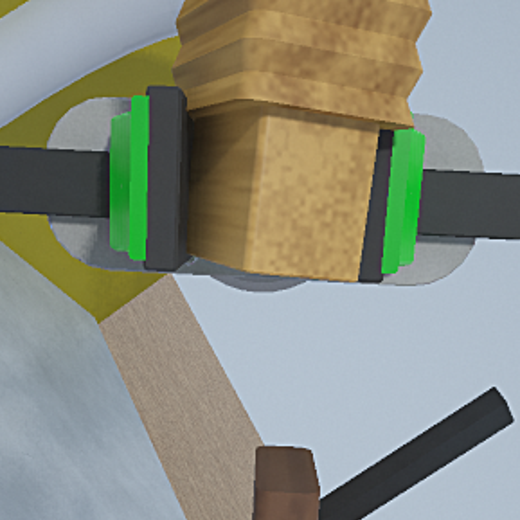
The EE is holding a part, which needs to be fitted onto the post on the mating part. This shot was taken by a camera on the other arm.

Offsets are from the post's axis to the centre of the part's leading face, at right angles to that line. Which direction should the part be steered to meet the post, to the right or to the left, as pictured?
It should be steered to the right.
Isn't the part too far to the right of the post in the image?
No
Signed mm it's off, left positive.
5.4 mm
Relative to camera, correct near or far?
Near
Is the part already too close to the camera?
No
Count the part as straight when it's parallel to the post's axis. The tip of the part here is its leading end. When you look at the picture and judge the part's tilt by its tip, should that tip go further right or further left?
The tip should go further right.
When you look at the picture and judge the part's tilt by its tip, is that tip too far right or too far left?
The tip is too far left.
